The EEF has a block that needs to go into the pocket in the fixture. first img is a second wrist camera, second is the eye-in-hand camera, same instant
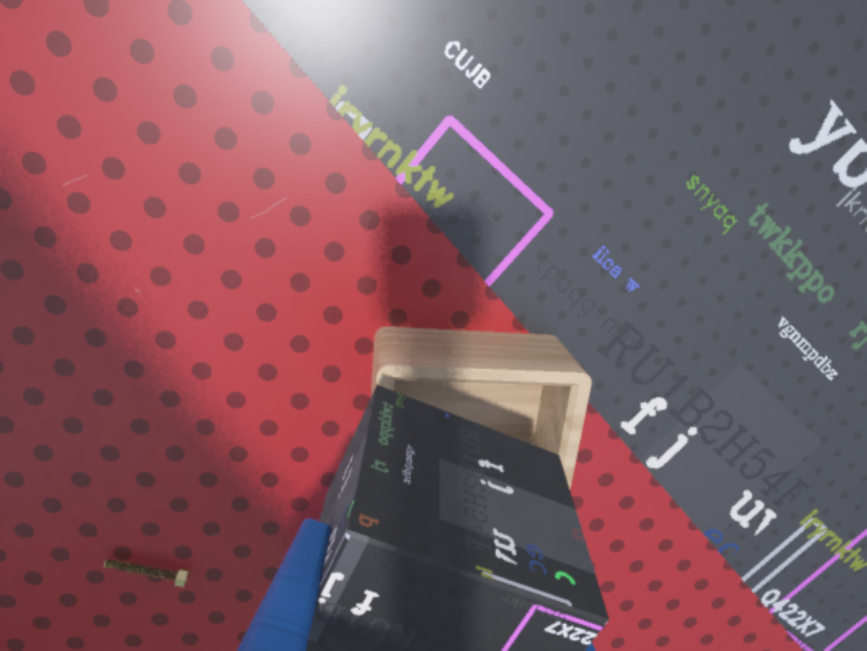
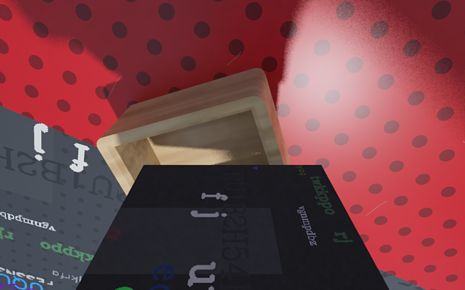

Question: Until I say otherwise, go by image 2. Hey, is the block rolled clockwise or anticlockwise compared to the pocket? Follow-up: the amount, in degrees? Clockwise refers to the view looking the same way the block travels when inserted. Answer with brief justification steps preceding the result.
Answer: Across its leading end, its midline runs from (153, 215) to (311, 215)
Matched to the pocket, that would run from (159, 235) to (310, 194)
So it's rolled about 18° clockwise
So: 18° clockwise
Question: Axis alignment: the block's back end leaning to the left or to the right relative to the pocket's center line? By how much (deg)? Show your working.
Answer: Leading end at (232, 215)
20 mm back along its center line: (232, 256)
If it were straight, that would be at (226, 260)
The difference has a component of 4.6 px to the right
At about 3.32 px/mm, that's 4.6 / 3.32 = 1.4 mm
Its back end leans asin(1.4 / 20) = 4° that way, so its leading end points to the left
So: 4° right
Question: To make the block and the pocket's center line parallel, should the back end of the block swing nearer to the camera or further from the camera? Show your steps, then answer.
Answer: If it were straight, the block would be seen about 43° from end-on
It's seen about 37° from end-on
Its back end leans 43 - 37 = 6° nearer to the camera, so its leading end points further from the camera
So: further
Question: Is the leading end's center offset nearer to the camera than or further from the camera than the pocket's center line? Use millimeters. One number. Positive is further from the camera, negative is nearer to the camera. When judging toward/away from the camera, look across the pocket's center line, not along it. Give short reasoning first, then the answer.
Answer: Image 2: leading end at (232, 215), pocket at (198, 175)
Image 1: leading end at (441, 473), pocket at (478, 443)
Let g be the gap along the axis, d the offset away from image 2's camera, and s the offset to the right in image 2
s ≈ 16.5 mm
In image 2 it looks 9.9 mm out along the axis: 0.6 g + 0.79 d - 0.08 s = 9.9
In image 1 it looks 4.7 mm out along the axis: 0.55 g - 0.5 d - 0.67 s = 4.7
Solving: g = 24.6 mm, d = -4.5 mm
So: -4.5
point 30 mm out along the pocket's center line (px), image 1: (496, 496)
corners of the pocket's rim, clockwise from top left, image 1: (395, 382), (573, 388), (552, 498), (386, 496)
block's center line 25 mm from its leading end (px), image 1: (441, 531)
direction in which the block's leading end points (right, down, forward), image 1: [0.01, -0.41, 0.91]
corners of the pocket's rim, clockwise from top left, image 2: (112, 148), (251, 111), (280, 201), (157, 225)
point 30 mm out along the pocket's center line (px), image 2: (182, 225)
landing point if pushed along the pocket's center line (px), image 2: (237, 175)
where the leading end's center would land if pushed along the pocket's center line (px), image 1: (432, 431)
